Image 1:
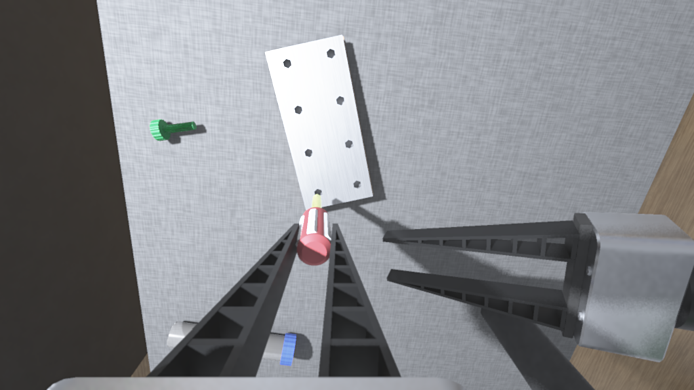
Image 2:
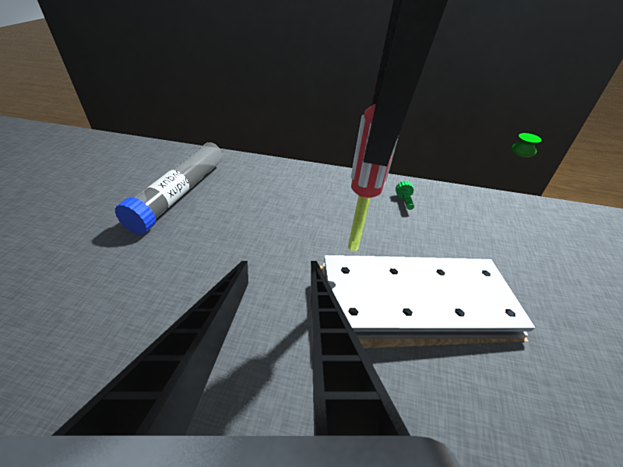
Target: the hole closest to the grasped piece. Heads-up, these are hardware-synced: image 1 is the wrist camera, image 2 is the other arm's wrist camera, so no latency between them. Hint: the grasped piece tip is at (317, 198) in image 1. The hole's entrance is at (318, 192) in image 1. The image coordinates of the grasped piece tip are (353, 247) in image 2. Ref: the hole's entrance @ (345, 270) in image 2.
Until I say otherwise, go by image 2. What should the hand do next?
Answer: Swing the grasped piece's tail end 2° away from the viewer, pivoting on its tip. Turn it 12° anticlockwise, as seen from its tail end. Shift the grasped piece 1 mm to the left. Then guide it straight in.
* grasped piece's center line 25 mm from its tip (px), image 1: (316, 207)
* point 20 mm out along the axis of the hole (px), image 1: (317, 198)
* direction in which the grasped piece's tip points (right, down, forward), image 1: [-0.06, -0.29, 0.96]
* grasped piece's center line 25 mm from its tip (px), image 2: (358, 222)
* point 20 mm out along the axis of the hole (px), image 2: (350, 252)
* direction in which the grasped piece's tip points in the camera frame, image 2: [-0.06, 0.73, 0.68]
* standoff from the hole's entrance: 25 mm
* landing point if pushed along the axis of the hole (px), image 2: (347, 270)
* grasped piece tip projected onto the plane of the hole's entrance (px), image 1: (318, 191)
